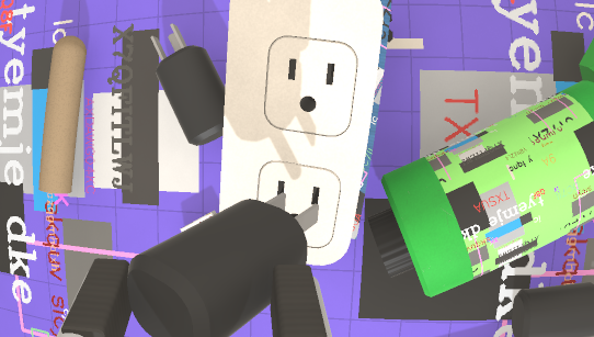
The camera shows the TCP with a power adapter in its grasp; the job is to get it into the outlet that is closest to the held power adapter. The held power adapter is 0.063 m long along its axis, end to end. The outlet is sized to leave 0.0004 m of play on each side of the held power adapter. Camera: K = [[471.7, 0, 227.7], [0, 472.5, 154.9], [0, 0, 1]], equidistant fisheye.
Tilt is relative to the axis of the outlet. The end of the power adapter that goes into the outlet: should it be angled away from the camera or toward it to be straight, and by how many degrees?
Away from the camera, 7°
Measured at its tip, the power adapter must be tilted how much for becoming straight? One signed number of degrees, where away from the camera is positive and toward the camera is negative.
+7°
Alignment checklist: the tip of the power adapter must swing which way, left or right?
left
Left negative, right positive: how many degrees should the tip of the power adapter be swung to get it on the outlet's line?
-21°
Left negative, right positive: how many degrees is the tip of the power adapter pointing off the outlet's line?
21°
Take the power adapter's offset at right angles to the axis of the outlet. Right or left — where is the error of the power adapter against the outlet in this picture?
Right
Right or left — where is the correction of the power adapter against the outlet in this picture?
Left
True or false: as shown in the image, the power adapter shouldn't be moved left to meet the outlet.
False
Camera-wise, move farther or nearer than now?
Farther
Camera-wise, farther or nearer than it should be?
Nearer
